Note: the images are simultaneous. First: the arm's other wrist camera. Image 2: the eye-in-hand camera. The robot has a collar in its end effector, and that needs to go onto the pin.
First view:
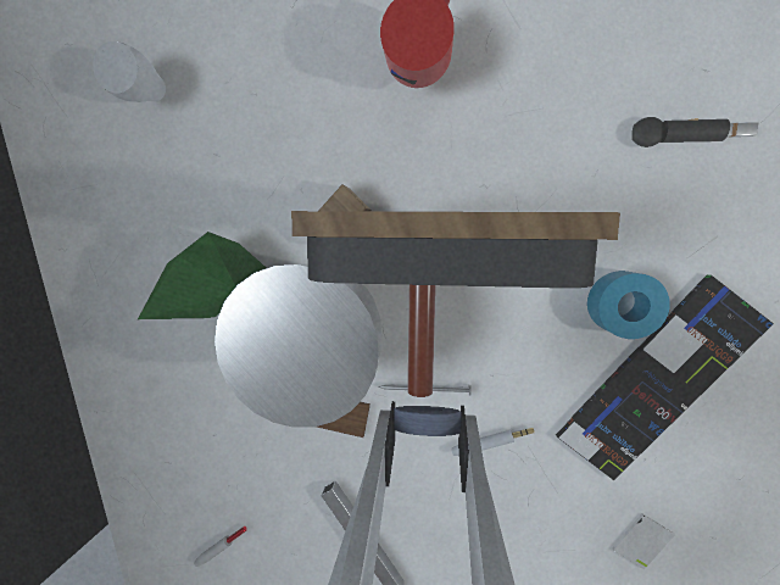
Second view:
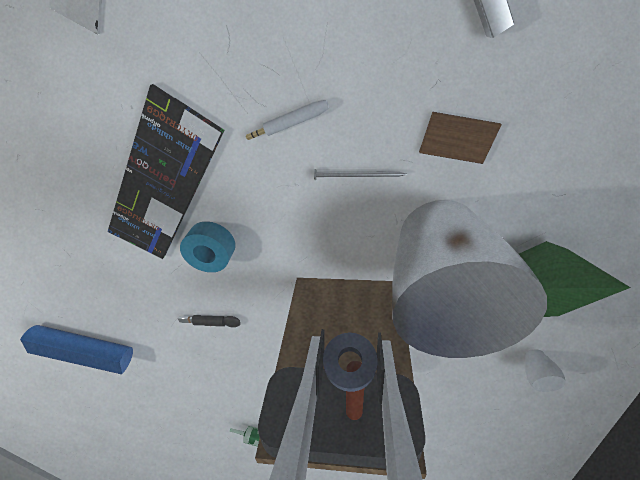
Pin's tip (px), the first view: x=420, y=392
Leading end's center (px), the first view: x=427, y=409
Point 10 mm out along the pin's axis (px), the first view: x=419, y=419
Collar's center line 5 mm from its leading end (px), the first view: x=427, y=424
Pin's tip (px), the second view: x=355, y=369
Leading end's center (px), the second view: x=350, y=363
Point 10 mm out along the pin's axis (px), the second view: x=356, y=356
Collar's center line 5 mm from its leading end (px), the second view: x=350, y=360
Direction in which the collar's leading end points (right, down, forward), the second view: [0.07, 0.56, 0.83]
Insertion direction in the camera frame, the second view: [0.04, 0.79, 0.61]
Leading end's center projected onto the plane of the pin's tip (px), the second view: x=349, y=370
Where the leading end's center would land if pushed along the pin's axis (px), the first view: x=427, y=393
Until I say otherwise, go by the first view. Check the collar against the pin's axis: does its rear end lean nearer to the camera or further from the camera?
Nearer
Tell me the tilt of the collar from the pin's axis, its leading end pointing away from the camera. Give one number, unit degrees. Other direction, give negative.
18.6
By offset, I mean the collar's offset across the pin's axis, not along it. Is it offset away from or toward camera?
Toward
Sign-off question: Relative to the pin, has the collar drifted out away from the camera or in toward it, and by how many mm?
In toward the camera, 1 mm
